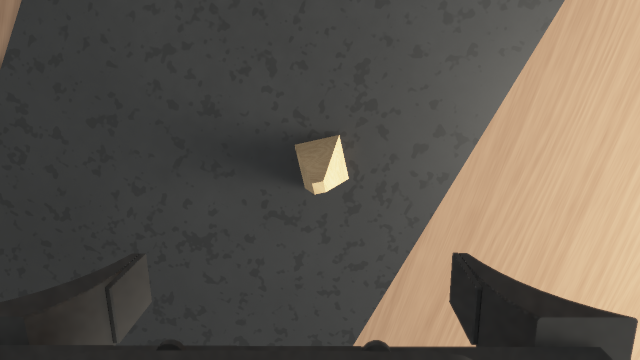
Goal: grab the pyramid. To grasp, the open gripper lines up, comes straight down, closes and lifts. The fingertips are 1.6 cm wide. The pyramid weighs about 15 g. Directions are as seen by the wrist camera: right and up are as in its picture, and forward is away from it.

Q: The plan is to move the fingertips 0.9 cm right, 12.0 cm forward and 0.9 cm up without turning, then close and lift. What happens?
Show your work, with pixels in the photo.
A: Open fingertips: (247, 214) and (401, 213)
Their height above the table: 5.0 cm
Way in: clear.
Between the pads: nothing. They close 0.5 cm to the side of it.
Answer: The fingers miss it, and close on air.
